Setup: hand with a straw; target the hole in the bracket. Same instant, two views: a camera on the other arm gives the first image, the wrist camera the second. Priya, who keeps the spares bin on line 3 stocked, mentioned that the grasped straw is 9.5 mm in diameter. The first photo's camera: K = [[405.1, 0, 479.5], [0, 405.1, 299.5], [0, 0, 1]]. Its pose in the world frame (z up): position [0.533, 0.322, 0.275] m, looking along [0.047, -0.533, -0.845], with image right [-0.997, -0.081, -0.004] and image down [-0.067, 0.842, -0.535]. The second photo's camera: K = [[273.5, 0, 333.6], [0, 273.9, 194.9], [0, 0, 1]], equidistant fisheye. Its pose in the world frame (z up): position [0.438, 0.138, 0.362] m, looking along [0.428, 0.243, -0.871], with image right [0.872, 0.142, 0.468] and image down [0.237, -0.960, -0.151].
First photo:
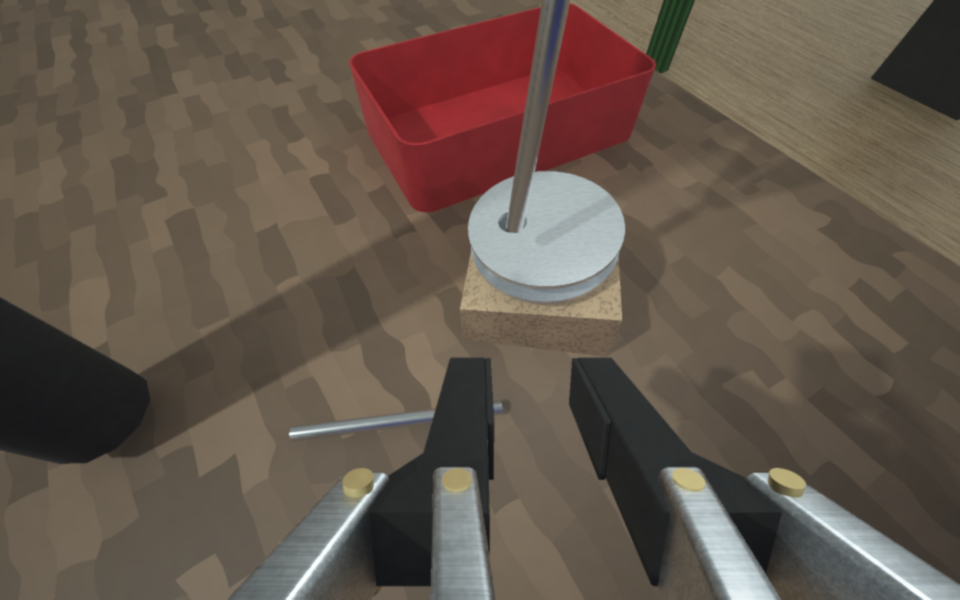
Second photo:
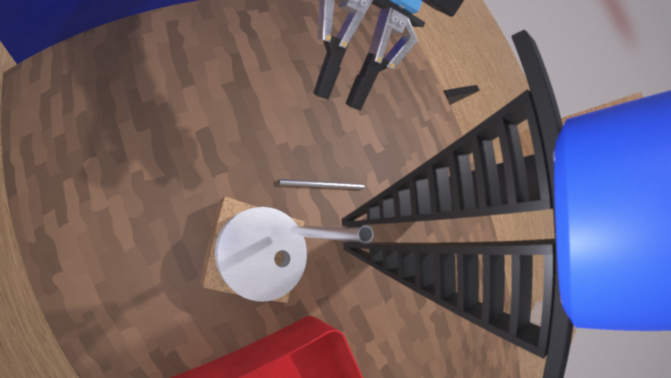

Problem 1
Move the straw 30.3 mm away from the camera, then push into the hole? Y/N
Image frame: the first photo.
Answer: No. Swing the straw's rear end 9 deg left and 3 deg toward the camera, pivoting on its leading end. Then make that move, and push it straight in.
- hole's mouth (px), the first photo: (512, 221)
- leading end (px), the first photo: (514, 226)
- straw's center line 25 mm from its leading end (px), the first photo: (520, 191)
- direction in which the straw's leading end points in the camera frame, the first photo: [-0.06, 0.58, 0.81]
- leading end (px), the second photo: (295, 230)
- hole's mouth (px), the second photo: (282, 258)
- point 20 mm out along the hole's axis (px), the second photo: (289, 260)
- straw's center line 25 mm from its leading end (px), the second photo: (302, 231)
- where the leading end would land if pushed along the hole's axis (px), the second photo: (284, 231)
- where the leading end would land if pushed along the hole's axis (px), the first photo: (515, 257)
